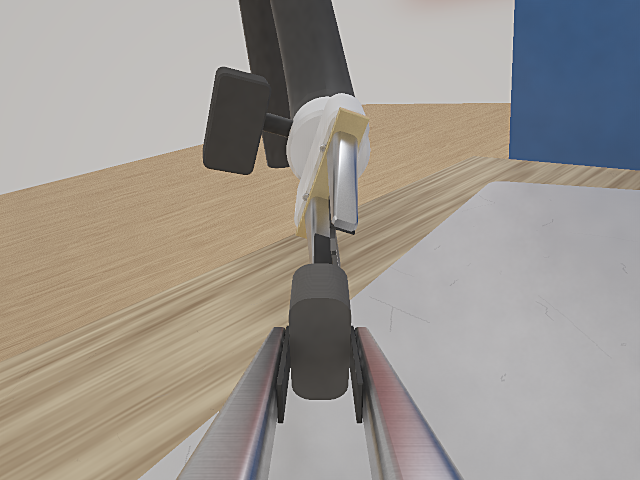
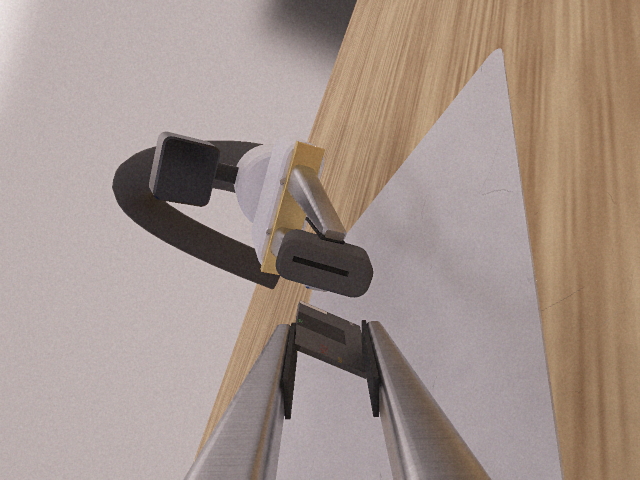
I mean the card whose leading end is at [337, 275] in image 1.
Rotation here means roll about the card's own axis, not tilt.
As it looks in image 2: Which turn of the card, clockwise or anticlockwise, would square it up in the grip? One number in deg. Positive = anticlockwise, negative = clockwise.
27
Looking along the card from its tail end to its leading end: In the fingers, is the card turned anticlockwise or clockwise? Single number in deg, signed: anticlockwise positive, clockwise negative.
-27
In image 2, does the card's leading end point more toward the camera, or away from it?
Away
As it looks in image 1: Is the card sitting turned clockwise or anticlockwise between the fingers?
Anticlockwise
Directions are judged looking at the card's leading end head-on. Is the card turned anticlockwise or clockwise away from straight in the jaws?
Anticlockwise
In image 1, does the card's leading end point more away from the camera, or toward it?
Toward
